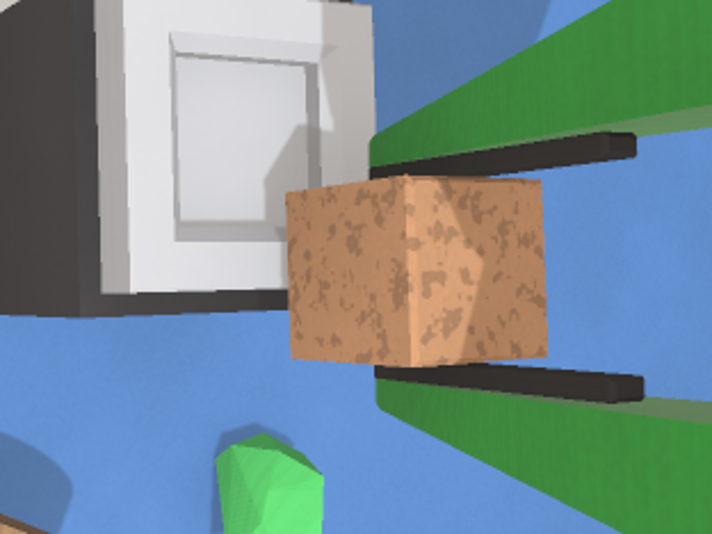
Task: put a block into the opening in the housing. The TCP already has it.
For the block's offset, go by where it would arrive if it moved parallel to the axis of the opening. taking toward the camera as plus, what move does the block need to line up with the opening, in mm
+9.5 mm

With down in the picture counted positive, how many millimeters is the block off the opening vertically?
16.6 mm

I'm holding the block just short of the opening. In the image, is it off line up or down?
down

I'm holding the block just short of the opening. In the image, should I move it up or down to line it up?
up
